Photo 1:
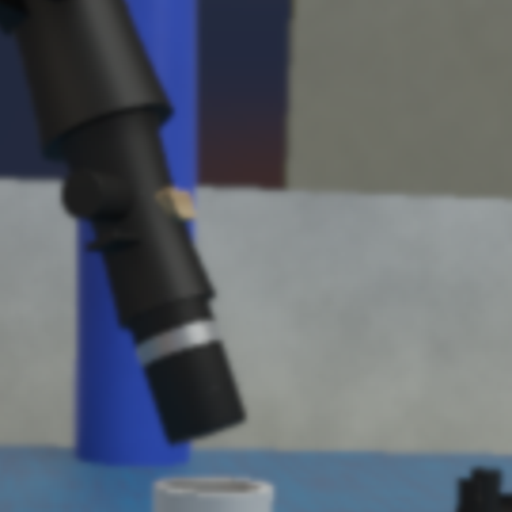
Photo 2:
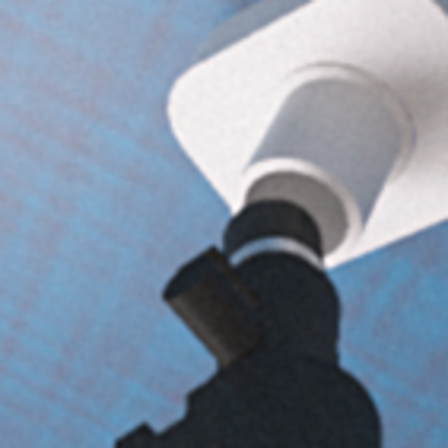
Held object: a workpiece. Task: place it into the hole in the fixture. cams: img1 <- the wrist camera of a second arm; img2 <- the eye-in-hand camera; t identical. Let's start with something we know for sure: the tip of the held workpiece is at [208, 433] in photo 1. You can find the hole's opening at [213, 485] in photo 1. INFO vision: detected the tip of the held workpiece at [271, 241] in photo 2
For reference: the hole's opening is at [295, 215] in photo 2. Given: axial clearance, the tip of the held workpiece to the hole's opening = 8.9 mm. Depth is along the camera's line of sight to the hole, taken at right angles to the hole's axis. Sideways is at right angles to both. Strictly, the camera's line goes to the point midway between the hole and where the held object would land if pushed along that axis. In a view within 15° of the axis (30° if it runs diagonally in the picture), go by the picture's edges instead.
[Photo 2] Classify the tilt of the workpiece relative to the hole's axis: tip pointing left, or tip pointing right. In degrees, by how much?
13° left
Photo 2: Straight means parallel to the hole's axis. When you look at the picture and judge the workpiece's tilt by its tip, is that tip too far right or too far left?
The tip is too far left.
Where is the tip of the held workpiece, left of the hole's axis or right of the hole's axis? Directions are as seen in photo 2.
left
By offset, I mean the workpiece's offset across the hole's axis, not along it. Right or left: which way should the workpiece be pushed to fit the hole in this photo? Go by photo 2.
It should be pushed to the right.
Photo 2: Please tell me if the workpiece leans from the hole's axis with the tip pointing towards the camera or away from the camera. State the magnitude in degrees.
19° away
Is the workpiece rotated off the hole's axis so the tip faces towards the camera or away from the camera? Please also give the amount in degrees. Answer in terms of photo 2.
19° away
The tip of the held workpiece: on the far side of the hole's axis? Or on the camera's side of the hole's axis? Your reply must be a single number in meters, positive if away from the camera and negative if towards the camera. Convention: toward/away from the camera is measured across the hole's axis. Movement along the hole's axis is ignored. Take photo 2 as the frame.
-0.0013
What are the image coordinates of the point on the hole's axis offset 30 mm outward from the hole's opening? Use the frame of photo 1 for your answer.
[219, 302]
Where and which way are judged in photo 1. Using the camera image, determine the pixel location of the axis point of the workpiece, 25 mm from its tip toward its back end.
[160, 288]
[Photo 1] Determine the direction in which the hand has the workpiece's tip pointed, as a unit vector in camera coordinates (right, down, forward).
[0.32, 0.95, 0.02]
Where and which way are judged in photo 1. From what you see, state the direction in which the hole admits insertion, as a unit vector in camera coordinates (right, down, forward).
[-0.03, 0.98, 0.21]
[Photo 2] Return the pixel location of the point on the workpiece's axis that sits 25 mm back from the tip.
[276, 326]
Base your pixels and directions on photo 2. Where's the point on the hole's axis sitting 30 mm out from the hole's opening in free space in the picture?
[227, 347]
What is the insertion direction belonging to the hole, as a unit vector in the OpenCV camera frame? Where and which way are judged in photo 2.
[0.33, -0.62, 0.71]
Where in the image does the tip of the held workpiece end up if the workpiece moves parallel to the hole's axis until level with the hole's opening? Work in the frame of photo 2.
[290, 205]
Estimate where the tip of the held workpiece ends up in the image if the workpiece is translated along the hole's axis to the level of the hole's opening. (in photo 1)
[206, 486]
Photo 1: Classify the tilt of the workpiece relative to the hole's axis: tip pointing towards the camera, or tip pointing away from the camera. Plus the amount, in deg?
11° towards
